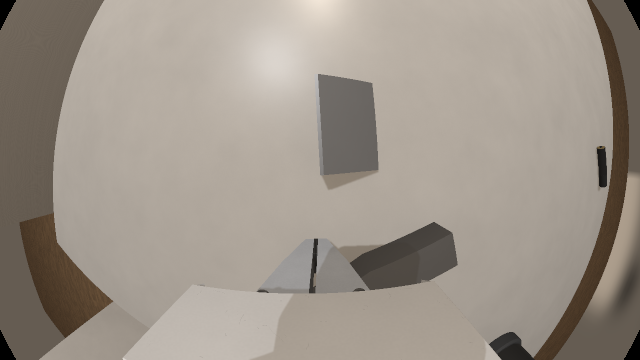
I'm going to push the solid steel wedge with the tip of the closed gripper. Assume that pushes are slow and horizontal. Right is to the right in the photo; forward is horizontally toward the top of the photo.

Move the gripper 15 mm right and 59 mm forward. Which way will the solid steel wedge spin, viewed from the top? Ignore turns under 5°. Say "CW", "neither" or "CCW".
neither
